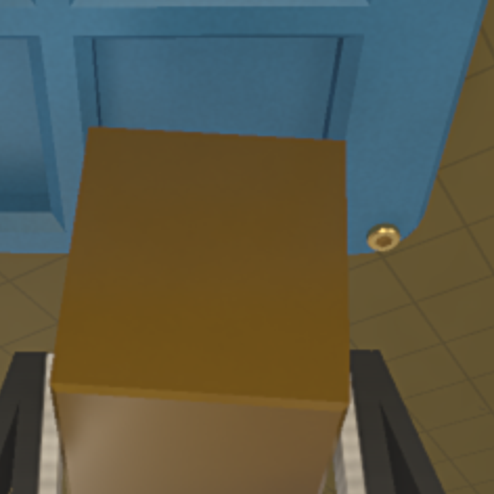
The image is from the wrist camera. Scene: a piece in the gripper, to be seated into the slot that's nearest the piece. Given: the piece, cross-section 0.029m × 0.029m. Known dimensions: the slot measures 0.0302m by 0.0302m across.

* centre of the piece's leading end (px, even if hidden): (210, 215)
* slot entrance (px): (213, 144)
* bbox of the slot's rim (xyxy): [90, 48, 345, 223]
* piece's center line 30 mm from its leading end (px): (196, 422)
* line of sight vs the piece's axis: 49°
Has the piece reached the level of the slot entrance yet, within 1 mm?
no
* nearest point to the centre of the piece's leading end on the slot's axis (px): (214, 215)
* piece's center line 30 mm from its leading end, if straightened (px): (213, 419)
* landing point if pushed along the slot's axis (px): (210, 144)
